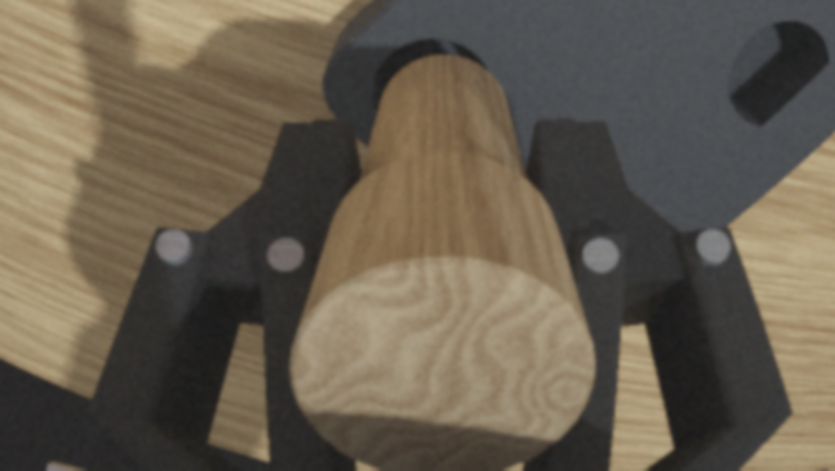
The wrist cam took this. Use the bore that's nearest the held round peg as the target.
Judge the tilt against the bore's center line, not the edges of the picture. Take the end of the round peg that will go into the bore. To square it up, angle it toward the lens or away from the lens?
Toward the lens
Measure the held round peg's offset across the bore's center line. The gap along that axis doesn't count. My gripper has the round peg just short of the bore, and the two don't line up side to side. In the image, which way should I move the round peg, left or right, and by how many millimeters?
Left, 2.3 mm
